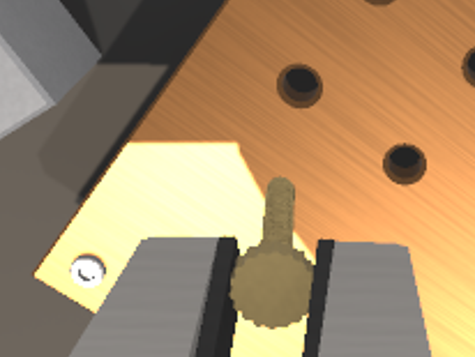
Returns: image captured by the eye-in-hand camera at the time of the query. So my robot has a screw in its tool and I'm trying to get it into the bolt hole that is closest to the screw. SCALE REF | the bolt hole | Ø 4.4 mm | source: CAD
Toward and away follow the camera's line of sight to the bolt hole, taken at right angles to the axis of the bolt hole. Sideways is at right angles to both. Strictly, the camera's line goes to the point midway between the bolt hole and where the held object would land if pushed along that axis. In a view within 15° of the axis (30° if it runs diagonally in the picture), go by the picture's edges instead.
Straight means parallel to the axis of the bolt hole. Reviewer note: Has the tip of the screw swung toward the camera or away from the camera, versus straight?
The tip has swung 3.7° away from the camera.

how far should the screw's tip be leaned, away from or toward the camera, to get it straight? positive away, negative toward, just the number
-3.7°

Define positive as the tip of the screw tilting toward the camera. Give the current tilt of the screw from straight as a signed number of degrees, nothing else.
-3.7

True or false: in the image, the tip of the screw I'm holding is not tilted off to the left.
False

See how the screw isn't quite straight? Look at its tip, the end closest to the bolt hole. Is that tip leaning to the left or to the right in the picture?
Left

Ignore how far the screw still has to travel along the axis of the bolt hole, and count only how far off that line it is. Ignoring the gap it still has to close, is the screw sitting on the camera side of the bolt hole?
No

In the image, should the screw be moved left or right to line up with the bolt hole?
Left

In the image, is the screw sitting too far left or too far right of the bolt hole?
Right
